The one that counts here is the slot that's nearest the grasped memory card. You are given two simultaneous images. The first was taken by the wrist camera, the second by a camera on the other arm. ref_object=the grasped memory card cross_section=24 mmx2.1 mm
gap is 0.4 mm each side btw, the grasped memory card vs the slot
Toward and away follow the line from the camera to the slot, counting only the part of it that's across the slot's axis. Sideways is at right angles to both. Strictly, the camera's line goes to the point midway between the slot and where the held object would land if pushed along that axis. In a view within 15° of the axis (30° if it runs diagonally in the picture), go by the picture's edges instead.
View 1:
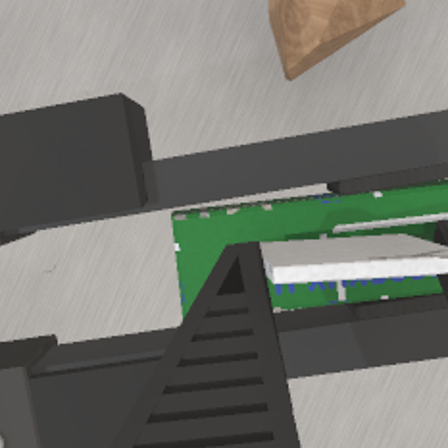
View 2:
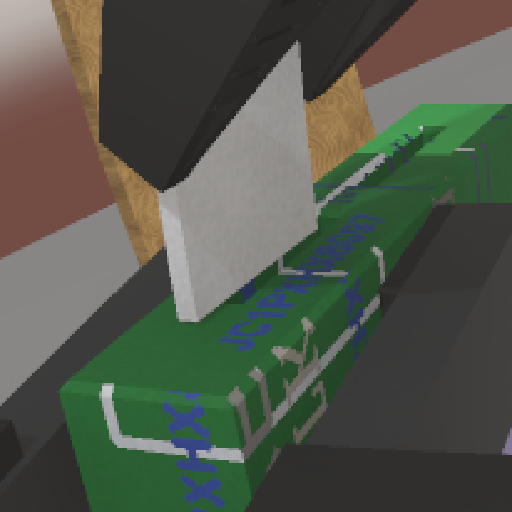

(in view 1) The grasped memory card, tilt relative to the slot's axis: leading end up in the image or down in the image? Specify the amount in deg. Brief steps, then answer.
Leading end at (326, 245)
30 mm back along its center line: (370, 267)
If it were straight, that would be at (370, 267)
The difference has a component of 0.0 px up in the image
At about 8.18 px/mm, that's 0.0 / 8.18 = 0.0 mm
Its tail end leans asin(0.0 / 30) = 0° that way
Answer: 0°

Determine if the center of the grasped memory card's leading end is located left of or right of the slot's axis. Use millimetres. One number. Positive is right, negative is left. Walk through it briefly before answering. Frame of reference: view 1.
Leading end at (326, 245), slot at (368, 238)
Gap along the axis ≈ 0.5 mm
Pushed straight in, it lands at (326, 244)
Its miss has a component of 41.8 px left
Scale that way ≈ 6.34 px/mm
Offset = 41.8 / 6.34 = 6.6 mm
Answer: -6.6

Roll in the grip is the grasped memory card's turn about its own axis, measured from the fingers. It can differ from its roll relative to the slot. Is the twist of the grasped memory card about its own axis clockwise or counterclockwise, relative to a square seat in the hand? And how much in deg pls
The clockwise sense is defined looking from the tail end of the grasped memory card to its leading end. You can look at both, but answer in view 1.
clockwise, 3°

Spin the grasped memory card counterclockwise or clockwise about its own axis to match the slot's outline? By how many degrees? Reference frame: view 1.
counterclockwise, 3°

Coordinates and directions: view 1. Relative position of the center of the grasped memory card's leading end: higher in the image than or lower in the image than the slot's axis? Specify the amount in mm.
lower, 0.9 mm

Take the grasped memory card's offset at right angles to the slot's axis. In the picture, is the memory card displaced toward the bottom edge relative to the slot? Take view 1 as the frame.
Yes

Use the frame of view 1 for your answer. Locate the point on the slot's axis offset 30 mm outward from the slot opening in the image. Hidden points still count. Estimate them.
(423, 259)

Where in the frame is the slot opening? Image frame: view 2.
(282, 252)

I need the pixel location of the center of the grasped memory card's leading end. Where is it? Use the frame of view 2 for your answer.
(253, 271)

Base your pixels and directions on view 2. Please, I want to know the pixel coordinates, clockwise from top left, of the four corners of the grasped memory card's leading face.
(179, 321), (300, 228), (318, 229), (198, 323)

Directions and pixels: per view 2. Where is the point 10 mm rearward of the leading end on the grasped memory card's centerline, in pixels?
(239, 171)

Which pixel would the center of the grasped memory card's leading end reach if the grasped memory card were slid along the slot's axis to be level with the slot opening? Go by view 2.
(254, 277)

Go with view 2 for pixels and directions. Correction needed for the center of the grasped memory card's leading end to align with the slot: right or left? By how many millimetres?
right, 3.1 mm

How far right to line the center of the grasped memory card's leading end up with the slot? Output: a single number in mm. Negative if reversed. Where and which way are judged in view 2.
3.1
